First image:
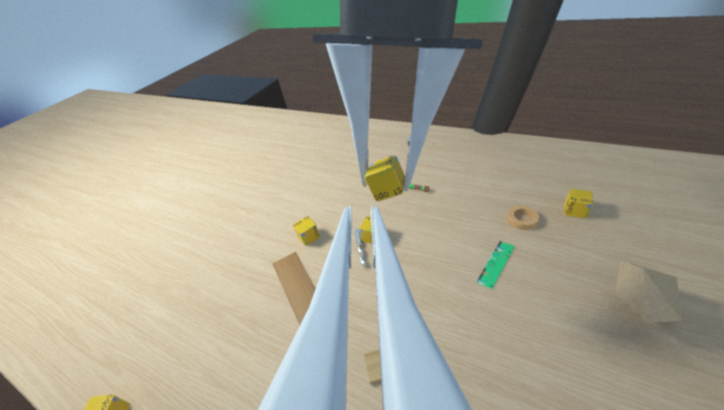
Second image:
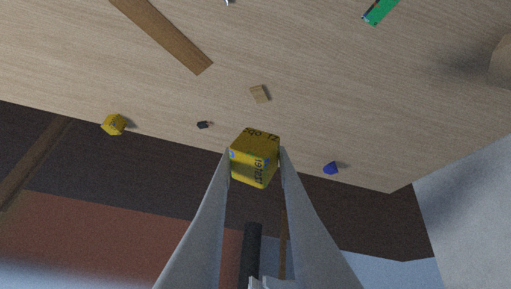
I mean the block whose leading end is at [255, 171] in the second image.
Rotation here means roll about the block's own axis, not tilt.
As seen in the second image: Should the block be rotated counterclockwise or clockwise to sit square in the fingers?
Counterclockwise
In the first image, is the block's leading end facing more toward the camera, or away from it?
Toward
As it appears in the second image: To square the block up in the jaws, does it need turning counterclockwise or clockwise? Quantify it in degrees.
27° counterclockwise
